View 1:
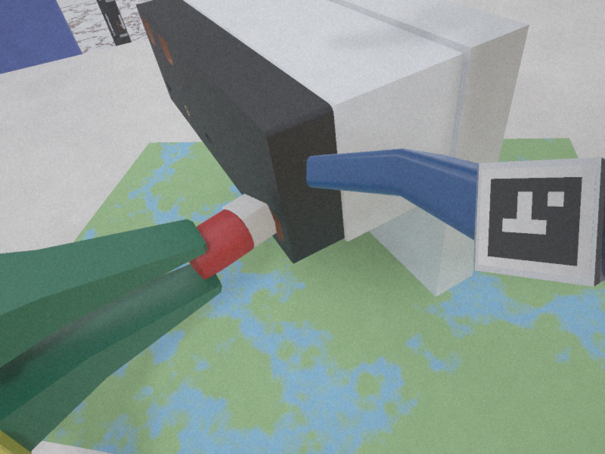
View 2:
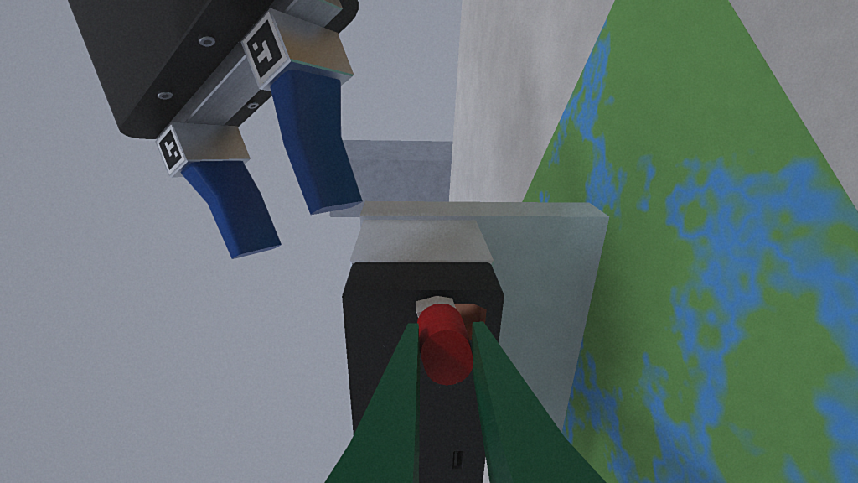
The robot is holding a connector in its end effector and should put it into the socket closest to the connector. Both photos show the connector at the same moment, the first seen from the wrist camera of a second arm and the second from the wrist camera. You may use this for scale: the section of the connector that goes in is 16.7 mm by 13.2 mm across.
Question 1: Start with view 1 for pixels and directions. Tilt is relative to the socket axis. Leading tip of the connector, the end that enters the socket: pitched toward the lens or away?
Away
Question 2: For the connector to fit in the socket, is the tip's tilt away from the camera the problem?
Yes
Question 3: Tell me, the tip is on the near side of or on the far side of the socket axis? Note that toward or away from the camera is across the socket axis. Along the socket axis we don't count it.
near side
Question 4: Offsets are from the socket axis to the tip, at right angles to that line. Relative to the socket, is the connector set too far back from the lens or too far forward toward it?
Too far forward toward the lens, 12.4 mm.
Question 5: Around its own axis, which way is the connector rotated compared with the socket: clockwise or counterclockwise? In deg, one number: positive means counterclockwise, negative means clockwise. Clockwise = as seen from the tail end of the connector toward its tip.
15
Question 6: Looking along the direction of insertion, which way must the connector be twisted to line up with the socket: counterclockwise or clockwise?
clockwise
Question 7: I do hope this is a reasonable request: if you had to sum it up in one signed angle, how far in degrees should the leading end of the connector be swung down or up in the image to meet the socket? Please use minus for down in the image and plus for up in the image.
-8°
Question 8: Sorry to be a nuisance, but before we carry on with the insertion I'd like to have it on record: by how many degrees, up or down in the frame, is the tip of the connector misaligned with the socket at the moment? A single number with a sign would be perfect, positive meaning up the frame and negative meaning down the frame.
+8°
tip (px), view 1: x=262, y=213
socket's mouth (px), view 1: x=273, y=222
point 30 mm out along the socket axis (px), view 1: x=203, y=255
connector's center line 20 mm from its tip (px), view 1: x=216, y=243
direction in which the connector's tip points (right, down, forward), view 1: [0.76, -0.53, 0.38]
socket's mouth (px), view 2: x=468, y=322
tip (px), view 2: x=438, y=317
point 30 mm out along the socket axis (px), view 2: x=480, y=377
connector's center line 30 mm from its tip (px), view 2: x=447, y=357
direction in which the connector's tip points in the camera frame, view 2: [-0.06, -0.22, 0.97]
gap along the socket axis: 0.0050 m
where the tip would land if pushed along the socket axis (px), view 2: x=437, y=309
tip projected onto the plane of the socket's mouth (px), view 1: x=274, y=208
